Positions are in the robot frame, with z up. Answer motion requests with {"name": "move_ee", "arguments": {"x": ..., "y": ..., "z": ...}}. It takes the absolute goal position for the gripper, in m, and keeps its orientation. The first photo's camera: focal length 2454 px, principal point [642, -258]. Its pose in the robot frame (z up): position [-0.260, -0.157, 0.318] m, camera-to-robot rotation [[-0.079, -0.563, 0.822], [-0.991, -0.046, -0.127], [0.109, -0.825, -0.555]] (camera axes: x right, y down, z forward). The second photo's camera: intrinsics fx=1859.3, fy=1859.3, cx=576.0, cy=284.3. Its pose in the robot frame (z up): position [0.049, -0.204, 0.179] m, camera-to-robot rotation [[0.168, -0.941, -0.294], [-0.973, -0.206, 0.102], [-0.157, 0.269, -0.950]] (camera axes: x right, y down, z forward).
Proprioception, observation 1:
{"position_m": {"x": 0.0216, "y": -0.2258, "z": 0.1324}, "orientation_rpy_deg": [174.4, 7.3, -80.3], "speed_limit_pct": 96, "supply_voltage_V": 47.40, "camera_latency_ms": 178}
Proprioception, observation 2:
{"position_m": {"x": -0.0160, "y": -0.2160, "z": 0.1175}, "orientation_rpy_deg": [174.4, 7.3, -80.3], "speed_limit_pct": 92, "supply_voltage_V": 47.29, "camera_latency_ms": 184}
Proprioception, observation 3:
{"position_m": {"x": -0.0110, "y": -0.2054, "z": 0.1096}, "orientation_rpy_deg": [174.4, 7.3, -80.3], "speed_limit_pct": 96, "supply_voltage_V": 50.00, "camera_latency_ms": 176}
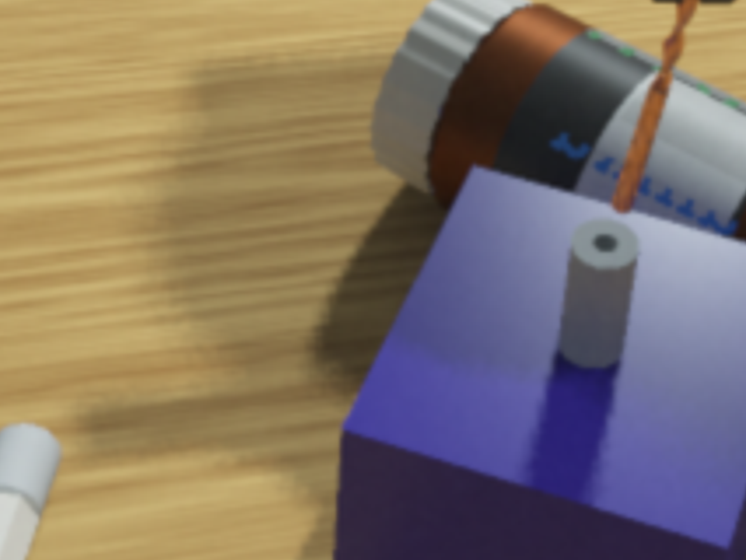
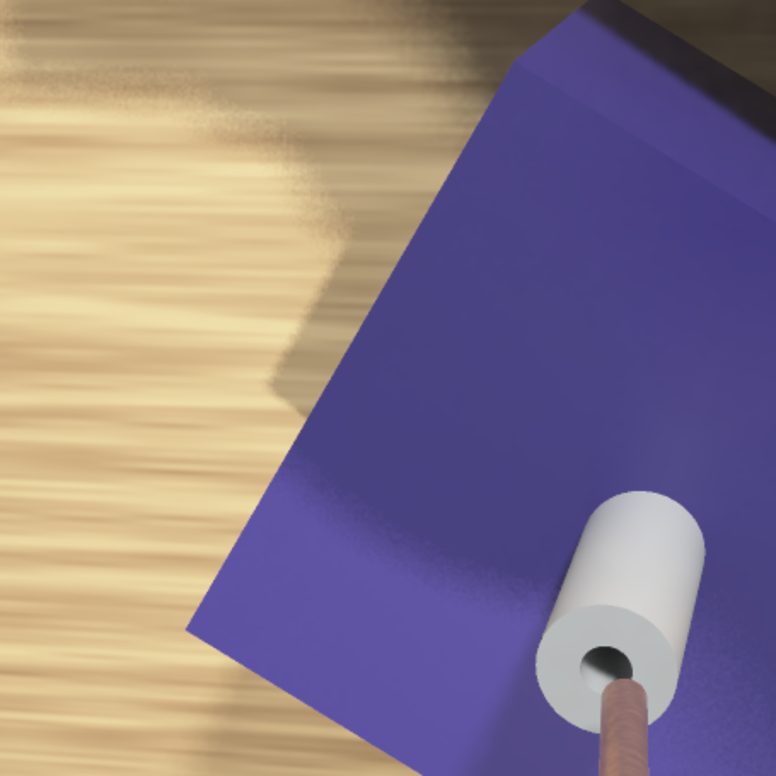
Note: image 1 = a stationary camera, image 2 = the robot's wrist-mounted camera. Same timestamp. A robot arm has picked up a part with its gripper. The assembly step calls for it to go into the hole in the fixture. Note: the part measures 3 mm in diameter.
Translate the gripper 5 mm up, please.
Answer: {"name": "move_ee", "arguments": {"x": -0.0110, "y": -0.2054, "z": 0.1146}}
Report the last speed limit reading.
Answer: 96%
